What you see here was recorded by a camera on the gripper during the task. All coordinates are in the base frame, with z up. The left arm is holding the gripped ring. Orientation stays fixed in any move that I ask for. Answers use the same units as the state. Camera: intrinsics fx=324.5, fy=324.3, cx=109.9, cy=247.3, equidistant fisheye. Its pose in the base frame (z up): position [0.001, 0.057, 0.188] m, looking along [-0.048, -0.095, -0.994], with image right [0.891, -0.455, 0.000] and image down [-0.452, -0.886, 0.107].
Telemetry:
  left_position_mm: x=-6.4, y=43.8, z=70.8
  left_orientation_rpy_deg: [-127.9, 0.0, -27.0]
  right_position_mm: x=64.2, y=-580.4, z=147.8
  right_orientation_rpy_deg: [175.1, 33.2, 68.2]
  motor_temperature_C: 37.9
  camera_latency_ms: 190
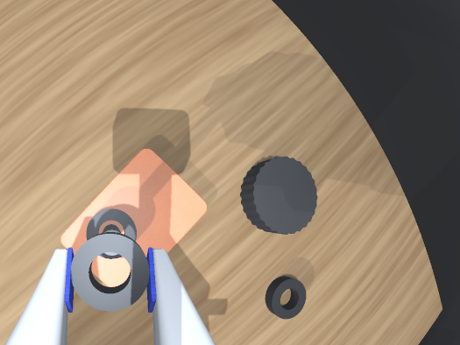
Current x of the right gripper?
64.2

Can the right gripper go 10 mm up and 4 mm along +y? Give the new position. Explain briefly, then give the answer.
Now at x=64.2, y=-580.4, z=147.8
Move by x=0.0, y=4.0, z=10.0
x: 64.2 + 0.0 = 64.2
y: -580.4 + 4.0 = -576.4
z: 147.8 + 10.0 = 157.8
Answer: x=64.2, y=-576.4, z=157.8
